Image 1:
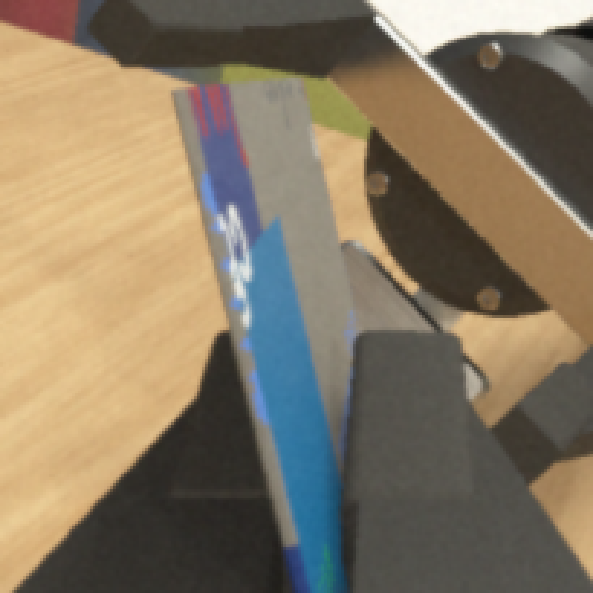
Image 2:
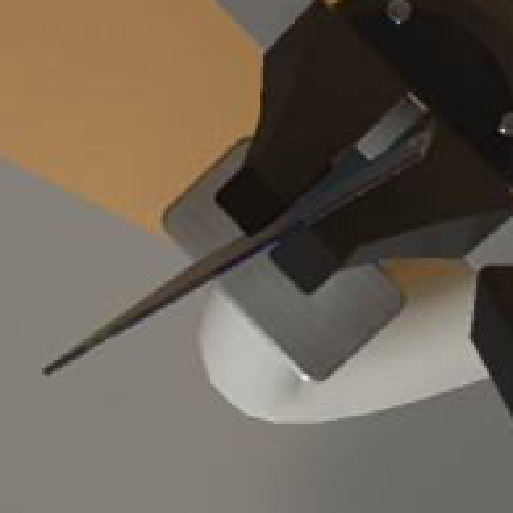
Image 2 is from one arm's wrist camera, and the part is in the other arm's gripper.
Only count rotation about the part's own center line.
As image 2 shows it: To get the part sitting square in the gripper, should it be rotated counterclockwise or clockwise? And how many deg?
Counterclockwise, 13 deg
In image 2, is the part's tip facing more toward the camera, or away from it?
Toward
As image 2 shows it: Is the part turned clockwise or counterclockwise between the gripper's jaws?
Clockwise
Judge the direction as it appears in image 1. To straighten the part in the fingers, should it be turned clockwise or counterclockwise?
Clockwise
